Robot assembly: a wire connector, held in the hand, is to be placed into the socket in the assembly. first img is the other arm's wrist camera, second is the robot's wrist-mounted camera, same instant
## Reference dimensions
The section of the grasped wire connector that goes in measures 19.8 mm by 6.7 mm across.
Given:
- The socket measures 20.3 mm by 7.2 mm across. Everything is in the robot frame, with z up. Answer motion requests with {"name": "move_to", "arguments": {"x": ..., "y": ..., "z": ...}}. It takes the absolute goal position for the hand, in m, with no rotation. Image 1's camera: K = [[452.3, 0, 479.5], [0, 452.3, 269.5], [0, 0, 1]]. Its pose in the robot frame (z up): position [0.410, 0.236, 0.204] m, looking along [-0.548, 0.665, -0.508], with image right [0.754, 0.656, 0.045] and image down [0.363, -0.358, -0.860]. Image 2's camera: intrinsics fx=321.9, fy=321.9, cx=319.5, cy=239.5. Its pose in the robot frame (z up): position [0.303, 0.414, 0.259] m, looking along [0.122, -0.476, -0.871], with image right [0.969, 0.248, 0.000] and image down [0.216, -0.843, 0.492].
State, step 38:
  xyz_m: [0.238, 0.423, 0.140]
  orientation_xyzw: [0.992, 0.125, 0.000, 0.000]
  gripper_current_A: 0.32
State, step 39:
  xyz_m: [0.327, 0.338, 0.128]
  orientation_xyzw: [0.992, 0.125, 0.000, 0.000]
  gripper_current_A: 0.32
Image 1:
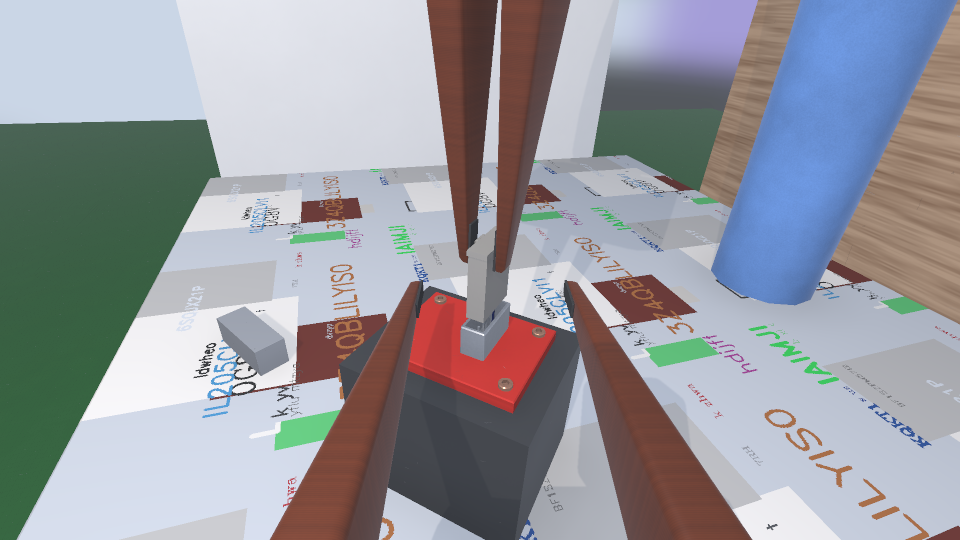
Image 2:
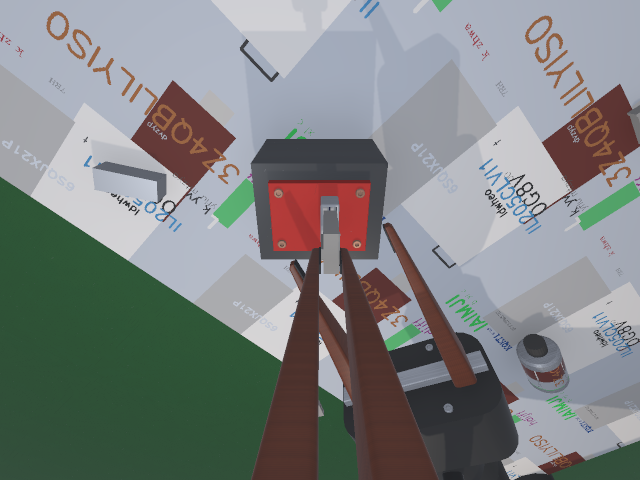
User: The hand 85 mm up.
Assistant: {"name": "move_to", "arguments": {"x": 0.327, "y": 0.338, "z": 0.213}}
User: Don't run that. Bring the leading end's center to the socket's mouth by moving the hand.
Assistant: {"name": "move_to", "arguments": {"x": 0.327, "y": 0.338, "z": 0.125}}
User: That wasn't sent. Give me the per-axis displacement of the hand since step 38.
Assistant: [0.089, -0.085, -0.012]
